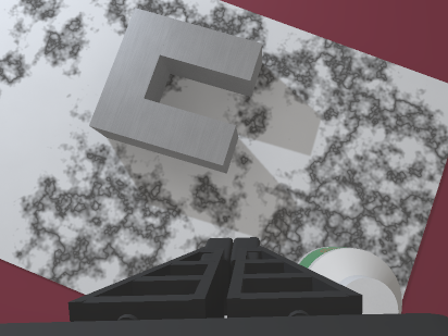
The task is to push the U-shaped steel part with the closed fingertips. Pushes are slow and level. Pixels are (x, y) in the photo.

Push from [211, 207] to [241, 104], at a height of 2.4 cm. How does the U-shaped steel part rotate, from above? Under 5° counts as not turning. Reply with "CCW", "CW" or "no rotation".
CCW

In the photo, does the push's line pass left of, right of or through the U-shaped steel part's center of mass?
Right of it

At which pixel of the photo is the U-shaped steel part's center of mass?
[175, 90]

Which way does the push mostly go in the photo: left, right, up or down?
up
